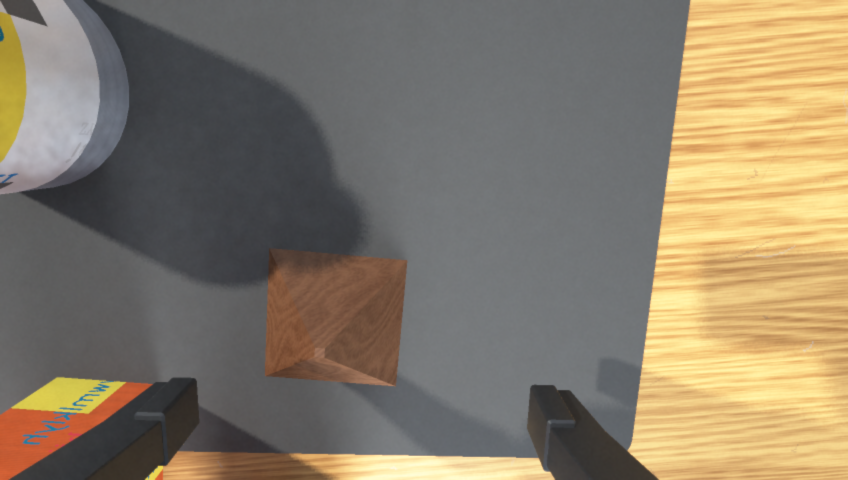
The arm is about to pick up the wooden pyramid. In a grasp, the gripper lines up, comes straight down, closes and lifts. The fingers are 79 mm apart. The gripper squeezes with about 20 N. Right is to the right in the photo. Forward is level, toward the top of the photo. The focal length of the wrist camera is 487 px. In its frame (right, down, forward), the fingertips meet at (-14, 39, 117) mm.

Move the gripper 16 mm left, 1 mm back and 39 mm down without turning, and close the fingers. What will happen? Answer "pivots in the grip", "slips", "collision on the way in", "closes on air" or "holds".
slips

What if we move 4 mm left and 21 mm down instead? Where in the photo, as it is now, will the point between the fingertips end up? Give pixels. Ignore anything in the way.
(357, 364)

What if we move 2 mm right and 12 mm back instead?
(372, 448)

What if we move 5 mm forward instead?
(364, 386)
